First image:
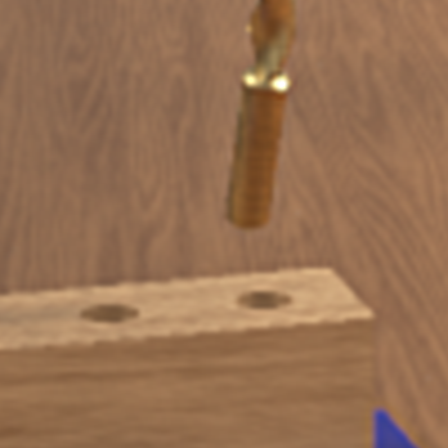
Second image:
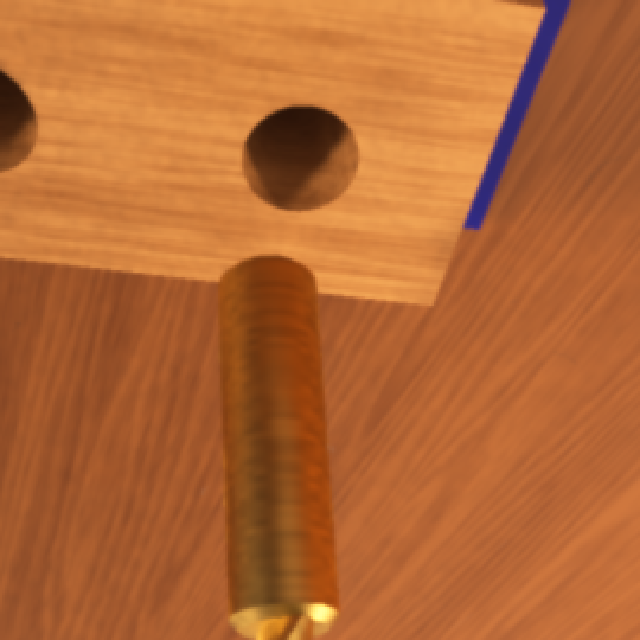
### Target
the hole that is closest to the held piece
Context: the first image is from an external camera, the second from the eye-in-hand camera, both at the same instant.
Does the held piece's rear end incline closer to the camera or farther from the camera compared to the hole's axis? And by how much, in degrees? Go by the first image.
13° closer
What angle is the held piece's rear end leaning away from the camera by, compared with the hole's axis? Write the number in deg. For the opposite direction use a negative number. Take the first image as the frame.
-13
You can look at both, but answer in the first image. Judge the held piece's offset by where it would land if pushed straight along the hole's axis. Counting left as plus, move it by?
-3.0 mm
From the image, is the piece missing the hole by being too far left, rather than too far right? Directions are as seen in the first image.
Yes
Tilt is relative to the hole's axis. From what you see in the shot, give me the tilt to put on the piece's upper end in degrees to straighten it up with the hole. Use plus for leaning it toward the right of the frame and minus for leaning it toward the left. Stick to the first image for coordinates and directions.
-7°
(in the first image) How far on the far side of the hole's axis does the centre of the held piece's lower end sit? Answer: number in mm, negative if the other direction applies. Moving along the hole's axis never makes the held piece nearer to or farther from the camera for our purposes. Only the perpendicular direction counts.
-1.7
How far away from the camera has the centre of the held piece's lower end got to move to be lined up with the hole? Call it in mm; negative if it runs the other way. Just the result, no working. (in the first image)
1.7
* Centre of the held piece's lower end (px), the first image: [246, 221]
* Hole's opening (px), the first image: [263, 300]
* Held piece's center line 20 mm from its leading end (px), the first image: [259, 127]
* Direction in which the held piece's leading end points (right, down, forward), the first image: [-0.13, 0.83, 0.54]
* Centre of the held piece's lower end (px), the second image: [266, 279]
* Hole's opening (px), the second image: [300, 161]
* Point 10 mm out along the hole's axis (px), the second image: [304, 228]
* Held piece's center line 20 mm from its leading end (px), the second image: [277, 494]
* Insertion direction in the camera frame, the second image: [-0.02, -0.84, 0.55]
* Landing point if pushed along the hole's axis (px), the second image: [264, 165]
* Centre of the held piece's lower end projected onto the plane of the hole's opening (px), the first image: [247, 303]
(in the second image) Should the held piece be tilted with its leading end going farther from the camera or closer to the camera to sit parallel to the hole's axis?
Farther
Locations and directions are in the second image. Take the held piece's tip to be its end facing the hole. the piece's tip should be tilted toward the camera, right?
no
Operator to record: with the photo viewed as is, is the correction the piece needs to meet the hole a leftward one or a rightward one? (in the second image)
Rightward
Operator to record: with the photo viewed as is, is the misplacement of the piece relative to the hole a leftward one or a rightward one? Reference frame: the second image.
Leftward
